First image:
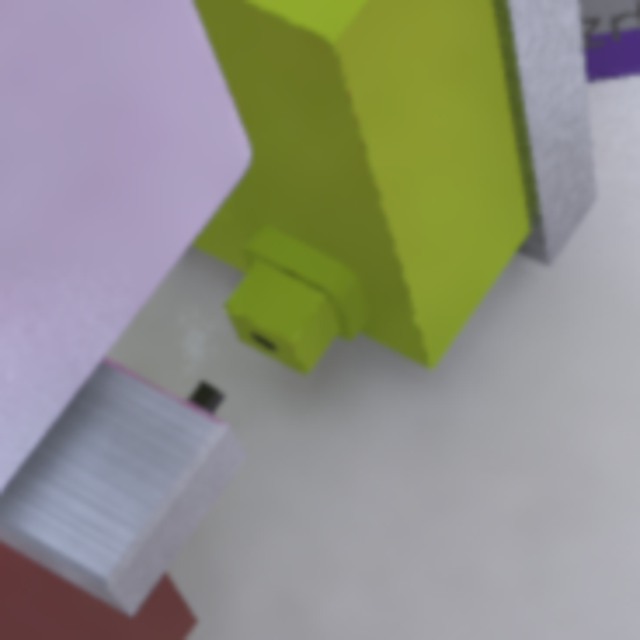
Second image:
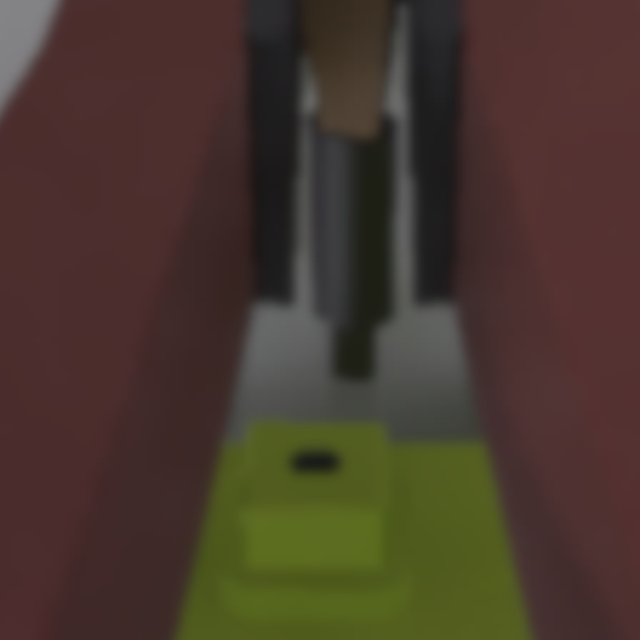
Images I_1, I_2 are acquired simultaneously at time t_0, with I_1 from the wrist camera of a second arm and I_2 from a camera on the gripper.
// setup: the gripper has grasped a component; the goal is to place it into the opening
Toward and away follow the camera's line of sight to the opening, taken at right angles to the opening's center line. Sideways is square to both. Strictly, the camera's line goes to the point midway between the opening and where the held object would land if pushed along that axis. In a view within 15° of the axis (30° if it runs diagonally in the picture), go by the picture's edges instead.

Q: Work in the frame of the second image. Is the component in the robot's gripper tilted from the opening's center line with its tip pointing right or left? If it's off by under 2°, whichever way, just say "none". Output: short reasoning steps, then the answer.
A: Tip at [353, 371]
30 mm back along its center line: [353, 34]
If it were straight, that would be at [353, 34]
The difference has a component of 0.0 px left
At about 15.93 px/mm, that's 0.0 / 15.93 = 0.0 mm
Its rear end leans asin(0.0 / 30) = 0° that way
So: none

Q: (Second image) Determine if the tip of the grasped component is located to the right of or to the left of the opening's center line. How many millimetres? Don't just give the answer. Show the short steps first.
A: Tip at [353, 371], opening at [315, 461]
Gap along the axis ≈ 7.5 mm
Pushed straight in, it lands at [353, 441]
Its miss has a component of 38.2 px right
Scale that way ≈ 13.52 px/mm
Offset = 38.2 / 13.52 = 2.8 mm
So: Right, 2.8 mm

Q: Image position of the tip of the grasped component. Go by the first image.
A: [213, 388]

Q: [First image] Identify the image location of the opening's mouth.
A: [264, 342]

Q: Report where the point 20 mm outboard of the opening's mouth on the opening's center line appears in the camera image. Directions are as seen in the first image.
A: [167, 474]

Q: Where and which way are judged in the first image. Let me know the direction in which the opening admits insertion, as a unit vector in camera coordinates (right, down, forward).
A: [0.51, -0.81, 0.30]

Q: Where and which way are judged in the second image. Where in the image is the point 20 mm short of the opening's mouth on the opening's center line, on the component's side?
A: [311, 264]

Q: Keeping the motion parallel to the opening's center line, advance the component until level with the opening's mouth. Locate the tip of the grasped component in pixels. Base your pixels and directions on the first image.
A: [249, 340]
